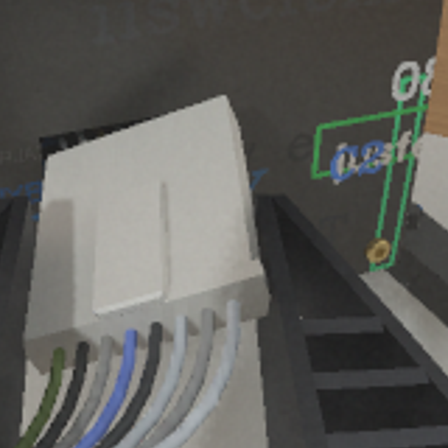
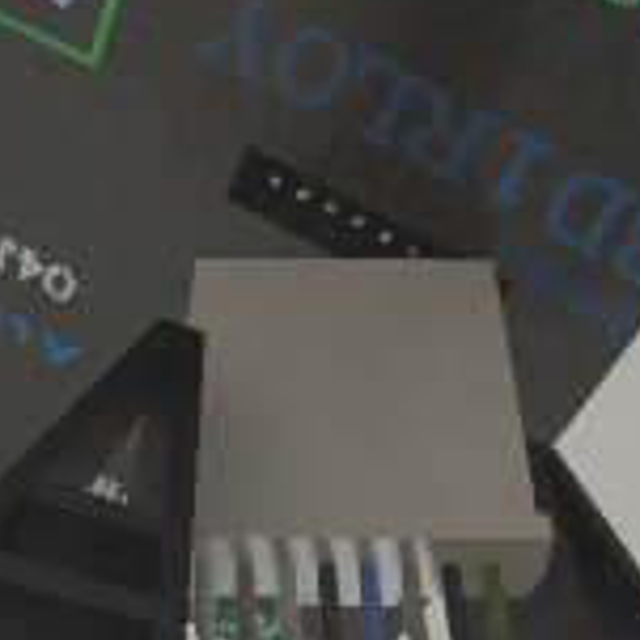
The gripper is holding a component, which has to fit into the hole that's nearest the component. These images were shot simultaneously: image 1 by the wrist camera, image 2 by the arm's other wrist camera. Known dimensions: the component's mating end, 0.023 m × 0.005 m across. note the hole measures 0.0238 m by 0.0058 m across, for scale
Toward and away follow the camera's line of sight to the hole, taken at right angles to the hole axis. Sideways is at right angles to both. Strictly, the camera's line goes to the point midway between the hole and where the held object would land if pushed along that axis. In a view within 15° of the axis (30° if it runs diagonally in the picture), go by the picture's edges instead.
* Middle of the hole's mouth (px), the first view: (134, 140)
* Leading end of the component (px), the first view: (142, 140)
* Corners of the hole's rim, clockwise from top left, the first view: (39, 137), (223, 104), (222, 142), (44, 176)
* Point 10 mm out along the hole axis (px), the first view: (158, 183)
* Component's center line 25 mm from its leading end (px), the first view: (143, 294)
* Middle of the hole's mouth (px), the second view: (366, 239)
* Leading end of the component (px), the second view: (344, 282)
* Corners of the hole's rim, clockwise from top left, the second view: (246, 144), (513, 283), (481, 332), (224, 198)
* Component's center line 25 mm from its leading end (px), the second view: (347, 515)
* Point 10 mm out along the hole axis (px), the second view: (331, 308)
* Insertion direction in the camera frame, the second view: [0.31, -0.59, 0.75]
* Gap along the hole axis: 3.6 mm
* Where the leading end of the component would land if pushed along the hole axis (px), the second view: (356, 258)
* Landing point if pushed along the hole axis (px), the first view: (133, 125)

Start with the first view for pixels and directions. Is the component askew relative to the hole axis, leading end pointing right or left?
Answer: Right

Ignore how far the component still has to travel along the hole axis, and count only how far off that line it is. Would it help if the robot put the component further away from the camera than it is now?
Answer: Yes

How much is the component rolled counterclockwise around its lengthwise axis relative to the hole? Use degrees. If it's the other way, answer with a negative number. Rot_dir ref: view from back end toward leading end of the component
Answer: 21

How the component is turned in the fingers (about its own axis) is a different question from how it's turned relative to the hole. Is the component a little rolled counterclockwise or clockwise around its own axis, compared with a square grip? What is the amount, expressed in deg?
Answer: Counterclockwise, 22°
